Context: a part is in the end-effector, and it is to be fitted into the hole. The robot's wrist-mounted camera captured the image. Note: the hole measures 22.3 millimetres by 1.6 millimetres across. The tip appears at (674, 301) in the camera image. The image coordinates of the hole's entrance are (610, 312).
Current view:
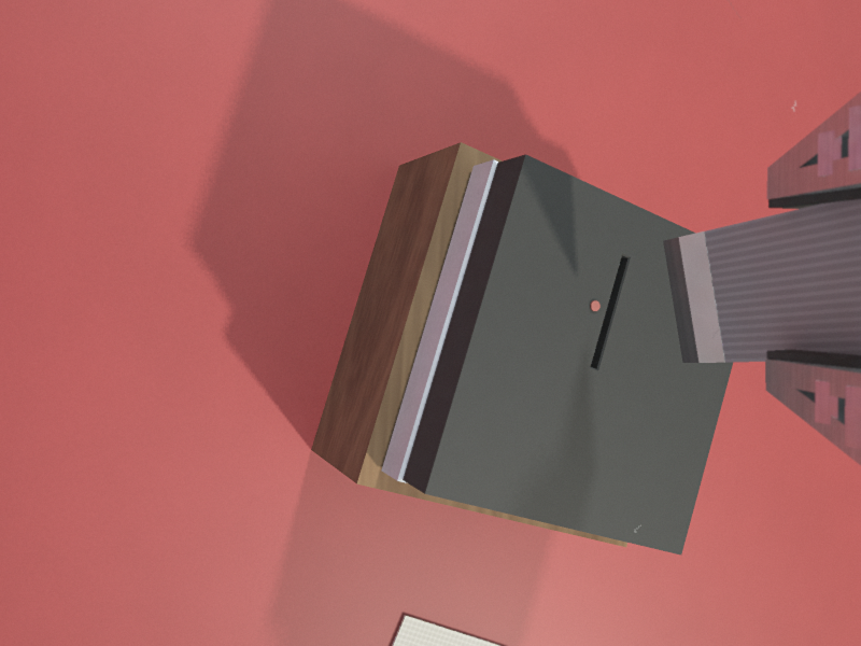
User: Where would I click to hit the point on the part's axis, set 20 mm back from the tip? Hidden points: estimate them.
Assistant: (763, 290)
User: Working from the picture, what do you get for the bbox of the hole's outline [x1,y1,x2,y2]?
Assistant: [591, 255, 629, 369]
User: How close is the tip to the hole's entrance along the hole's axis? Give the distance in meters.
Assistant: 0.017 m
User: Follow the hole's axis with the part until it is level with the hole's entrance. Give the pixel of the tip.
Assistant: (614, 299)
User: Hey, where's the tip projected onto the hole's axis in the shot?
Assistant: (669, 315)
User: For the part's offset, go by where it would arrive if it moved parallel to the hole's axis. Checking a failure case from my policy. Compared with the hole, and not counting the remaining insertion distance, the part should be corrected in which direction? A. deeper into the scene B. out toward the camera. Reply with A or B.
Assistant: B
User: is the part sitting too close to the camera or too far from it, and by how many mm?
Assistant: too far from the camera, 1 mm
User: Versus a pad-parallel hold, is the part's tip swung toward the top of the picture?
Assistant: no
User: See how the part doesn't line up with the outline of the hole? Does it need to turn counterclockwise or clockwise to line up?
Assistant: clockwise
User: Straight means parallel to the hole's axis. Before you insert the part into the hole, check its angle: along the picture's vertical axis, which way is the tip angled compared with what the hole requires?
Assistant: Down
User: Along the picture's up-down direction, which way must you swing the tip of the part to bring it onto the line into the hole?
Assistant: Upward
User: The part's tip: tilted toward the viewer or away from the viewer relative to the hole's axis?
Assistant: away
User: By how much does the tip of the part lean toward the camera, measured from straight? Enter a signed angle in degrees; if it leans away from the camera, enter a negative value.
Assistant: -2°
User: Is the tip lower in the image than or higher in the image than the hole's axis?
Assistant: higher
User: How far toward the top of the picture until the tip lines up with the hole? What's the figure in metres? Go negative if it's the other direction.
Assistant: -0.002
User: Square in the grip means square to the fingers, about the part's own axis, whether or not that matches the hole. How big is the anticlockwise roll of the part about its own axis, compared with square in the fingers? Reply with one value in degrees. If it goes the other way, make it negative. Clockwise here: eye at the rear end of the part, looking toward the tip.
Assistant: 7
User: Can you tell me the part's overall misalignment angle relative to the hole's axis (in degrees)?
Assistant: 6
